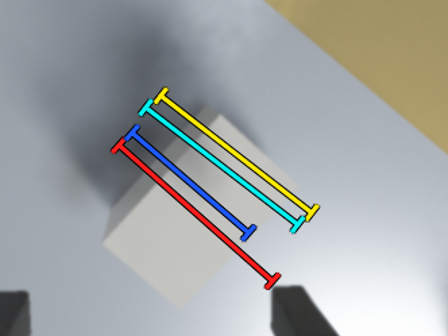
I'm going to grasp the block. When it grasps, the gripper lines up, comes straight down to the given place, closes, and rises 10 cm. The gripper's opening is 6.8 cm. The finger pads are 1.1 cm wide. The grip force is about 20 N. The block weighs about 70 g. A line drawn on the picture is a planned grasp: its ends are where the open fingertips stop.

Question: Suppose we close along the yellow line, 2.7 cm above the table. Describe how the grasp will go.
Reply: It's held firmly, and lifts cleanly.
